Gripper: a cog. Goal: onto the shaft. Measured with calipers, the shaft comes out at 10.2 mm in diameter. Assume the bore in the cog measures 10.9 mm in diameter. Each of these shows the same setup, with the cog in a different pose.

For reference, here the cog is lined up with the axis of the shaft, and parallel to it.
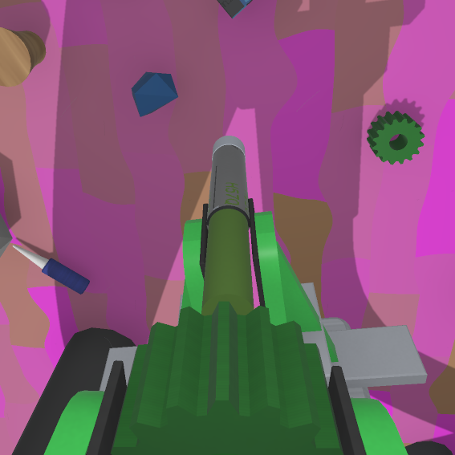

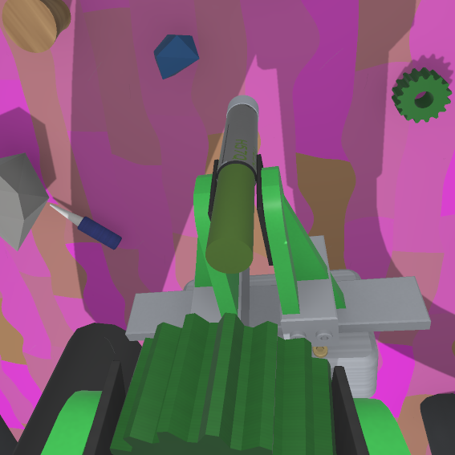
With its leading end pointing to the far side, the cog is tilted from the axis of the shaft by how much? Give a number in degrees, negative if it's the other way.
-6
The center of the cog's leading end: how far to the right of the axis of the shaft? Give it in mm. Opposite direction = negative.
3
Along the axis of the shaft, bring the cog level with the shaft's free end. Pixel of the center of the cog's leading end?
[240, 262]
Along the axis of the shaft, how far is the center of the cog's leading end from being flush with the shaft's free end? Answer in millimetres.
25 mm

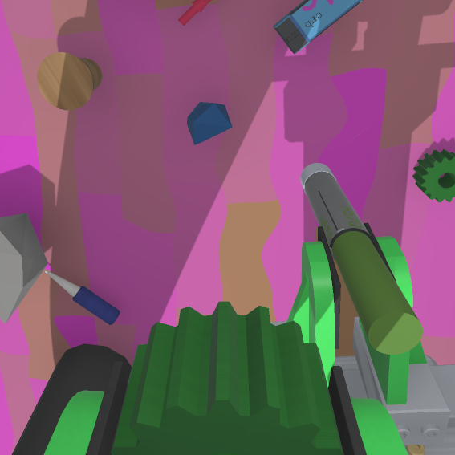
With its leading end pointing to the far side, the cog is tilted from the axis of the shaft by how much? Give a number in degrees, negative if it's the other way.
-5
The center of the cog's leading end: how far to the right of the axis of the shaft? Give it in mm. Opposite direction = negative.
-30
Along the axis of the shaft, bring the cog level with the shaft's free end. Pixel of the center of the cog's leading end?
[228, 321]
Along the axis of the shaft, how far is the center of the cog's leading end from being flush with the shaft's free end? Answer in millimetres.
12 mm

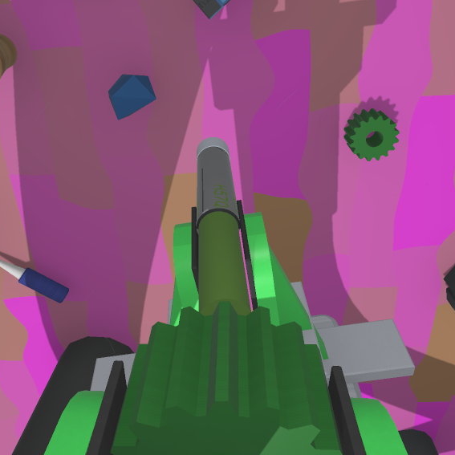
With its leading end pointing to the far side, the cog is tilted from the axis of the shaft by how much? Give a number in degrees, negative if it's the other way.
0
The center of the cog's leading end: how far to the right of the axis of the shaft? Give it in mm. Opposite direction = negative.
0
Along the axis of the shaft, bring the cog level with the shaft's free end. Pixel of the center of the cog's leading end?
[224, 319]
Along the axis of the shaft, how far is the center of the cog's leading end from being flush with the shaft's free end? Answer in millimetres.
11 mm

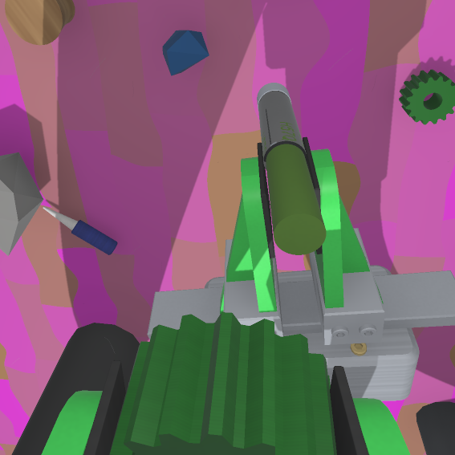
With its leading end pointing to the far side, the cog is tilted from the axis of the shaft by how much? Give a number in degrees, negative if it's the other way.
-6
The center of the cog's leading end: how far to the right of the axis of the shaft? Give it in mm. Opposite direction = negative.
-14
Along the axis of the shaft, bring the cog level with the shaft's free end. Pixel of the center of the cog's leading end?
[233, 273]
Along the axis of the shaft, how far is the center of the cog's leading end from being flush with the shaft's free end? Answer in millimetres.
22 mm

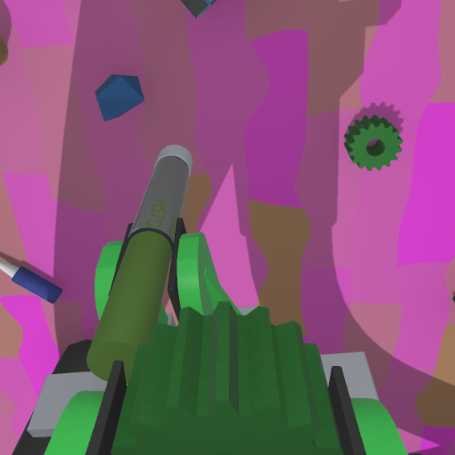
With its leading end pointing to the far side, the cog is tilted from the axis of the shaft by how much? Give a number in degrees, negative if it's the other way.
0
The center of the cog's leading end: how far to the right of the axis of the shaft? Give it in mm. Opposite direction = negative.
18
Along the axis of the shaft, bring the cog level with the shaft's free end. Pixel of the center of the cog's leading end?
[227, 372]
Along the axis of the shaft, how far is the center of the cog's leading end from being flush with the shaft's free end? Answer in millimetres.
0 mm

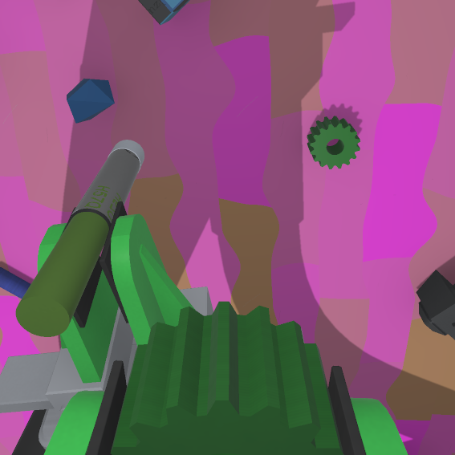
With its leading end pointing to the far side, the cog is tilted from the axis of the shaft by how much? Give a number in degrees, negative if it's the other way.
-1
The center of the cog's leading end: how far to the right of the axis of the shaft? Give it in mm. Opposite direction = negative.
34
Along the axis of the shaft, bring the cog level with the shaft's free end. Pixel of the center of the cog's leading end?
[226, 321]
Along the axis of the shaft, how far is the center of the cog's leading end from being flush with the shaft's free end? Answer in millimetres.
11 mm

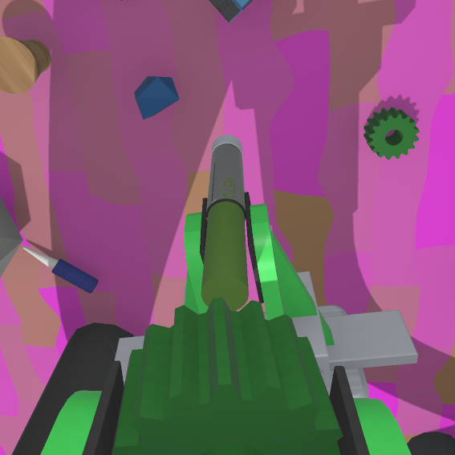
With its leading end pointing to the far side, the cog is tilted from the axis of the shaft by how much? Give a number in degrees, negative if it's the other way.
5
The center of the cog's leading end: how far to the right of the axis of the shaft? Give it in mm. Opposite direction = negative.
0
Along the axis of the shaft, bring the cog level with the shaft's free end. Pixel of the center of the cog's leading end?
[223, 286]
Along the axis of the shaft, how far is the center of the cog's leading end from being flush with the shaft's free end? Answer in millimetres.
21 mm
